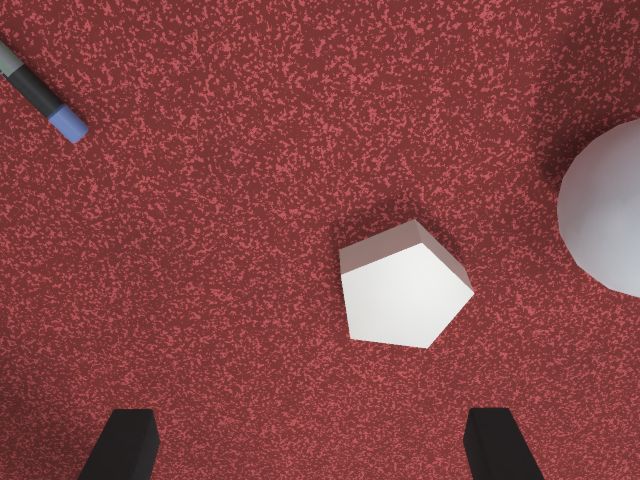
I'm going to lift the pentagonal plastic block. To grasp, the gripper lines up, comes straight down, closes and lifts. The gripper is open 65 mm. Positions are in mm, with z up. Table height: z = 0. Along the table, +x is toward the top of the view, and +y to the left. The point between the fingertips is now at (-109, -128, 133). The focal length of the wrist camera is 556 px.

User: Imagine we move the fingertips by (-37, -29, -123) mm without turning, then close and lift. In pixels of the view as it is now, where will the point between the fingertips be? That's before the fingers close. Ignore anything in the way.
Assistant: (381, 248)

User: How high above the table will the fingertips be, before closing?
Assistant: 10 mm

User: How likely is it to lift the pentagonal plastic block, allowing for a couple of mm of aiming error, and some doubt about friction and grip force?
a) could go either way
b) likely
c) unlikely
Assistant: c
